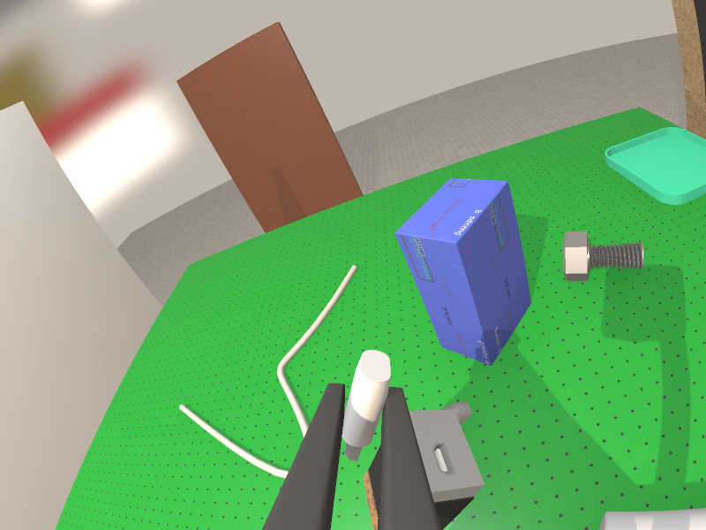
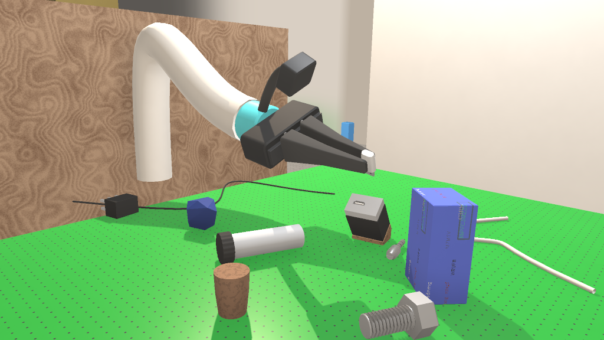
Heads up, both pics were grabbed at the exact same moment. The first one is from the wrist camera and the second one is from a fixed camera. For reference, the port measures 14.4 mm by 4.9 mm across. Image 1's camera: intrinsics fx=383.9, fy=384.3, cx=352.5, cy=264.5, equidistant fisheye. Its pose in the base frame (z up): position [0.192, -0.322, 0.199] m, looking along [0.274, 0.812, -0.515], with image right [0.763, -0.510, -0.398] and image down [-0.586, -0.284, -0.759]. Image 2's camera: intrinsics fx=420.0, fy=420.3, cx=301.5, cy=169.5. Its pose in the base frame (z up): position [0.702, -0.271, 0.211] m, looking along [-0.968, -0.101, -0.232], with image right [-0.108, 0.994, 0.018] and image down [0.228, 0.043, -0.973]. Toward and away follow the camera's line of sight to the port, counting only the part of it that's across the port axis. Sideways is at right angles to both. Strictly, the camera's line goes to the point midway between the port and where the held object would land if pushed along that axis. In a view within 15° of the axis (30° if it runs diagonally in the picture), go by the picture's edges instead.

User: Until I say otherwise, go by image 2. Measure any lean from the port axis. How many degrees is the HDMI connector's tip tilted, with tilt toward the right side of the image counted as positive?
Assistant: -6°
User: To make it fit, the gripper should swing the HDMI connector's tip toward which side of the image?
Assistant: Right
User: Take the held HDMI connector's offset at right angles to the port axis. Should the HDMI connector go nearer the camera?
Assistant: Yes
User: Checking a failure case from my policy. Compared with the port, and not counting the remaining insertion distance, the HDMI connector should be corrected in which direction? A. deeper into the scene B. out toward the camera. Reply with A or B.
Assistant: B
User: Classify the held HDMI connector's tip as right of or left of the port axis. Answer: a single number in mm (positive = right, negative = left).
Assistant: 22.2
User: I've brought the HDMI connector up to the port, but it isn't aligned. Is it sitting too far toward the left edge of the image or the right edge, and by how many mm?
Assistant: The right edge, 22.2 mm
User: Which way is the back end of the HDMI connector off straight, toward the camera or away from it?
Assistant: Toward the camera, by 3°.
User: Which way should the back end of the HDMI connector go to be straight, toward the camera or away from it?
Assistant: Away from the camera, by 3°.
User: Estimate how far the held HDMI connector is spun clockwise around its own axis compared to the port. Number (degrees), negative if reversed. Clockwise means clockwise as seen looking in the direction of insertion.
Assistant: 13
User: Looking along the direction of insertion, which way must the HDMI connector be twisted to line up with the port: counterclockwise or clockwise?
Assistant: counterclockwise
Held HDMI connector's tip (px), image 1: (352,445)
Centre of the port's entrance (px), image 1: (442,458)
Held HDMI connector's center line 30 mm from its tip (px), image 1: (371,382)
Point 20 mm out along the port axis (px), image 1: (462,429)
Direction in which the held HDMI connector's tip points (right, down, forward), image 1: [-0.19, 0.91, 0.37]
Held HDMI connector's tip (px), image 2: (369,173)
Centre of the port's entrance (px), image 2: (359,203)
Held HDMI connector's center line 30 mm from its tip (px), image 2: (368,157)
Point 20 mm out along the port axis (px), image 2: (356,192)
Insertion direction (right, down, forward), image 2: [0.29, 0.67, 0.68]
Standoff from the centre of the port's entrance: 10.6 mm
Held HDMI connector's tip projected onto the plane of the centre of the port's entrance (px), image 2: (371,179)
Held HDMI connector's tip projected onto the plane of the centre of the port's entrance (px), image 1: (345,460)
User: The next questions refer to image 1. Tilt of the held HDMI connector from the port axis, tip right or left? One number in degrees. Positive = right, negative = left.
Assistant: 4
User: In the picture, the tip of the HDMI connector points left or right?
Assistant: right
